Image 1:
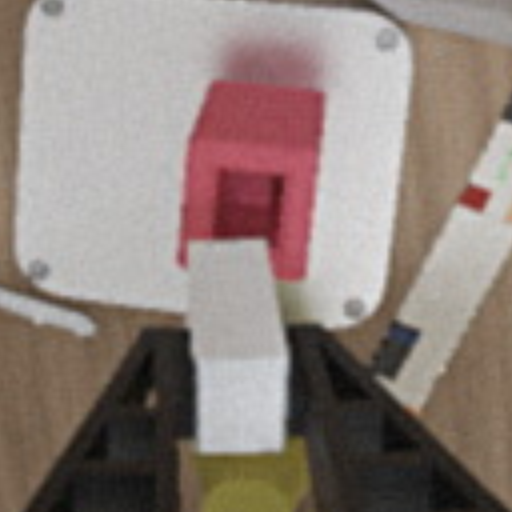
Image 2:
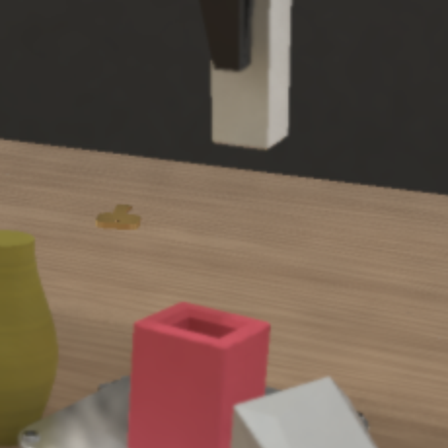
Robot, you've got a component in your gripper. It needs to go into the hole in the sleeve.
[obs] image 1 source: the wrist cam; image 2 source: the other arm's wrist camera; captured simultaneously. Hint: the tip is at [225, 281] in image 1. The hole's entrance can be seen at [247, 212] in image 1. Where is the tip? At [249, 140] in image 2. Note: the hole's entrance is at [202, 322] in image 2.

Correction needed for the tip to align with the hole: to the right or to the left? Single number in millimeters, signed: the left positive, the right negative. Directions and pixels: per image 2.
+8.1

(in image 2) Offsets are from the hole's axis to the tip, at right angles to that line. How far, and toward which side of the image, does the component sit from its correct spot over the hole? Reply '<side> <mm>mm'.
right 8.1mm

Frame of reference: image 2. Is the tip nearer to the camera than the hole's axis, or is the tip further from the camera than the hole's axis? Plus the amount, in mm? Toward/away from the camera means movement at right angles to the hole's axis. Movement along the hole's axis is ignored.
4.8 mm nearer

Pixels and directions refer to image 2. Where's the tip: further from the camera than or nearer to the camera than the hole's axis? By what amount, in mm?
4.8 mm nearer

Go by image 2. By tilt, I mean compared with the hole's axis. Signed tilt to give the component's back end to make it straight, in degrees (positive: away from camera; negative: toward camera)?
+8°

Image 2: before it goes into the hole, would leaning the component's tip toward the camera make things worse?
no

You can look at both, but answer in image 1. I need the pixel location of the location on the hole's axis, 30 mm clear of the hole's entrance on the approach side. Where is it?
[229, 284]

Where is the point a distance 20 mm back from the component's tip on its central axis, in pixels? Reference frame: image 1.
[233, 346]

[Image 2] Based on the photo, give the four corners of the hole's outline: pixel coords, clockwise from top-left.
[164, 322], [189, 310], [240, 323], [216, 335]

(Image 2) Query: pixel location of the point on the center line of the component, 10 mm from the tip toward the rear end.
[250, 98]

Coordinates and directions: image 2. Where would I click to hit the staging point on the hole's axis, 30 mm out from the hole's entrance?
[210, 205]

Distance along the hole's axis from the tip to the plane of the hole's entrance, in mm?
47.2 mm

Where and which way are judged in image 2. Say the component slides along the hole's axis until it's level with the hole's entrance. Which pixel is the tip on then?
[235, 331]

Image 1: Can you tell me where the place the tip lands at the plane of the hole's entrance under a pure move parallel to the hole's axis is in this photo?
[253, 165]
